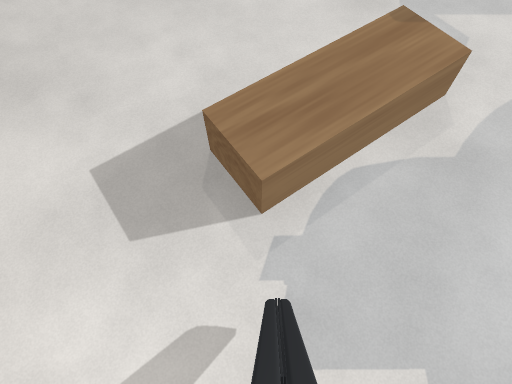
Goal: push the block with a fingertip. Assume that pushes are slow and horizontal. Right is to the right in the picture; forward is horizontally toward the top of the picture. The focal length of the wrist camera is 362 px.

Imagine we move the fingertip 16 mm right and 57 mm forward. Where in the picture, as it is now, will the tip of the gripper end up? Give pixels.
(314, 149)

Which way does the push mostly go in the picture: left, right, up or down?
up

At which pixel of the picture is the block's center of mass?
(338, 101)

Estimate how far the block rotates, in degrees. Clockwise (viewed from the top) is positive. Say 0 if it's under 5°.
8

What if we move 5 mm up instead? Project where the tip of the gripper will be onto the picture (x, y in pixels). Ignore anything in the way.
(278, 301)
